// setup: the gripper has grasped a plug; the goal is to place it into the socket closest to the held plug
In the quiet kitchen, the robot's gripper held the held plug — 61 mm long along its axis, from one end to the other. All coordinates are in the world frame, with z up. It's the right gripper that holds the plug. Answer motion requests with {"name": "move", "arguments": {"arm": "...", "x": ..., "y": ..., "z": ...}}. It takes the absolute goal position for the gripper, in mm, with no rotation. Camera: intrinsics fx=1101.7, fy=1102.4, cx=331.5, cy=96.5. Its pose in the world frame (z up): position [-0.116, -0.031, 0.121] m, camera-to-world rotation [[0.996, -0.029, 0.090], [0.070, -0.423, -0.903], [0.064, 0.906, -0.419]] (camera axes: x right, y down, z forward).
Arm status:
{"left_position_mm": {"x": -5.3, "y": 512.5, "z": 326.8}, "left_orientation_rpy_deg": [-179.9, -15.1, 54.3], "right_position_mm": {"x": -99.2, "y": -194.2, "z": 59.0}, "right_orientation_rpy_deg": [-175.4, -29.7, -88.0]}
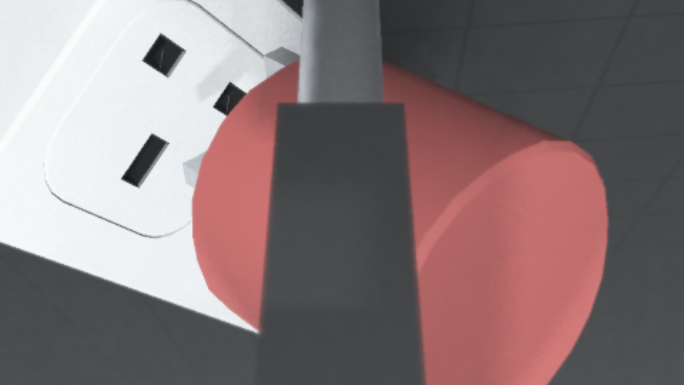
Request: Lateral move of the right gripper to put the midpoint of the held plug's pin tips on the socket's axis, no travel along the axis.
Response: {"name": "move", "arguments": {"arm": "right", "x": -103.1, "y": -192.8, "z": 61.9}}
